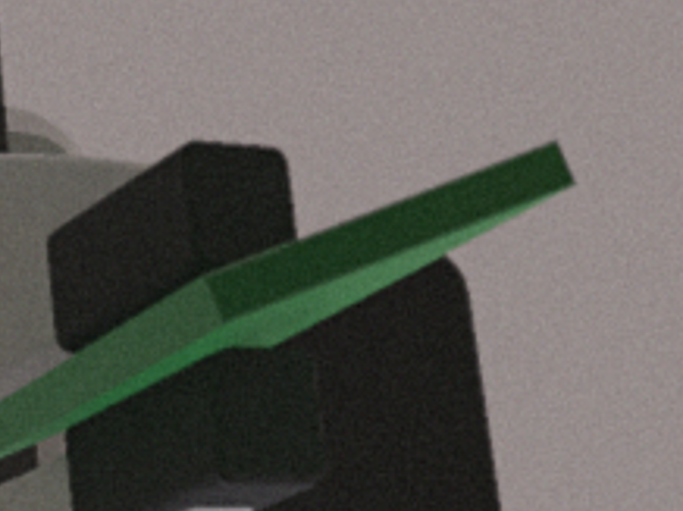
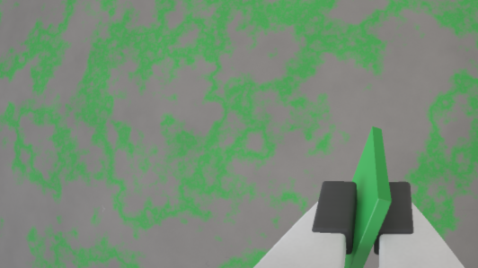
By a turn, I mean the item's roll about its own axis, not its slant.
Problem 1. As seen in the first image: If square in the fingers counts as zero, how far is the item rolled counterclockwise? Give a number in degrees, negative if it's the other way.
20
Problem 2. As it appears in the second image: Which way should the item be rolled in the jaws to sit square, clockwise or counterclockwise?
Counterclockwise
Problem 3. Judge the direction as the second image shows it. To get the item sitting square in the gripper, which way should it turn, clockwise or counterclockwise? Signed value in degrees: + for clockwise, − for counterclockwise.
-20
